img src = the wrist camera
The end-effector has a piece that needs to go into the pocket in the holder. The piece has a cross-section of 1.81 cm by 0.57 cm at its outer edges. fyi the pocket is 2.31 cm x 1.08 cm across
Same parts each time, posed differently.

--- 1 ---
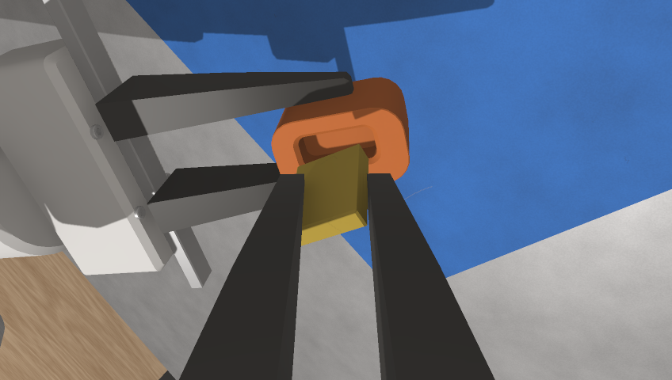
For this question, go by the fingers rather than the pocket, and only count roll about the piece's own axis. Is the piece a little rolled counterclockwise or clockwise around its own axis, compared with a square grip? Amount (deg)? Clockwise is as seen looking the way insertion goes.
counterclockwise, 28°

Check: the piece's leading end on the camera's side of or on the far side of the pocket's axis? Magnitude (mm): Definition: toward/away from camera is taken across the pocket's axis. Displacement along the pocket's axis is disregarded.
camera's side, 7.9 mm

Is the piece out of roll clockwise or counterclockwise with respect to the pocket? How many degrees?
counterclockwise, 13°
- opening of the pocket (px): (336, 149)
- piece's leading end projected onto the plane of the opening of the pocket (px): (340, 126)

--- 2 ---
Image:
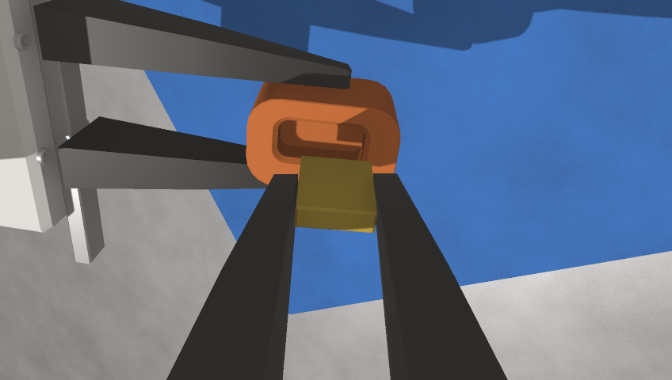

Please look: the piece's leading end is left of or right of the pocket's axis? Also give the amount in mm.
right, 4.2 mm

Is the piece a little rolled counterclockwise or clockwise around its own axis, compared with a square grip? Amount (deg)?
clockwise, 6°

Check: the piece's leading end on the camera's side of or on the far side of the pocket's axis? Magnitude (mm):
far side, 3.9 mm

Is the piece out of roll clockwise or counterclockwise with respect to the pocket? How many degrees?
0°
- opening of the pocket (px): (320, 144)
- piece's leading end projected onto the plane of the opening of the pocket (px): (335, 158)
